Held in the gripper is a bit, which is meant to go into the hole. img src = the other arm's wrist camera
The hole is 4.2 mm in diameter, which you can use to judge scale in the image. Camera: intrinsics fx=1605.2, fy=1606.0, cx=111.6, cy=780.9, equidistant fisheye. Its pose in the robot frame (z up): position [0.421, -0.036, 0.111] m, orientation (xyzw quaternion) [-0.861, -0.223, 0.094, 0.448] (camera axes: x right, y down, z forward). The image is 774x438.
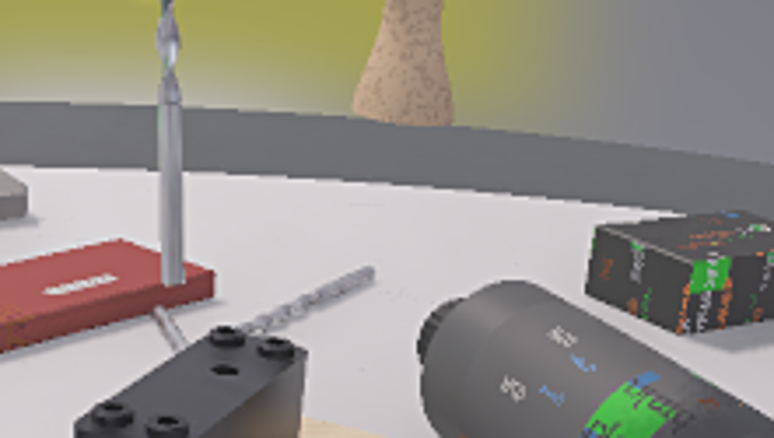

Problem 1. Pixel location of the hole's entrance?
(225, 370)
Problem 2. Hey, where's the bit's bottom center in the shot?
(173, 283)
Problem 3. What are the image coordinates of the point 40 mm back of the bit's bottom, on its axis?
(167, 16)
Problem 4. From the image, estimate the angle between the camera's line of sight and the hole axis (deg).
69 degrees
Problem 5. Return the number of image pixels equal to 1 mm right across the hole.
6.6
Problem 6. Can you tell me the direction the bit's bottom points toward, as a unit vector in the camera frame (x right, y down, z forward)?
[0.03, 0.84, 0.54]
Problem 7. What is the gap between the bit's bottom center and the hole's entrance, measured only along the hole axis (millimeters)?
12.9 mm
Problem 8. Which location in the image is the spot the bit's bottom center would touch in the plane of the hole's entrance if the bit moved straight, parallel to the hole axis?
(168, 363)
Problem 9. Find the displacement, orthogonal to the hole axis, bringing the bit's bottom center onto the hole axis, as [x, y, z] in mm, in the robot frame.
[8.4, 2.4, 0.0]
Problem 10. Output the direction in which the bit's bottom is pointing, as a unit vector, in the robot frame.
[0.09, -0.02, -1.00]
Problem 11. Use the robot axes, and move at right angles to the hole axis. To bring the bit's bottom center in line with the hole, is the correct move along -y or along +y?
+y
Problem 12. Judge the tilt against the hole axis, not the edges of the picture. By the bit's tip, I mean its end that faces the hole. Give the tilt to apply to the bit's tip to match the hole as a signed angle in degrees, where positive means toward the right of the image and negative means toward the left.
-4°
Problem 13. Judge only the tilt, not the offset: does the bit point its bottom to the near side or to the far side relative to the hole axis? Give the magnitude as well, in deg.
Near side, 3 degrees
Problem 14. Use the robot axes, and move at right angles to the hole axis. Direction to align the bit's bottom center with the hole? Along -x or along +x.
+x
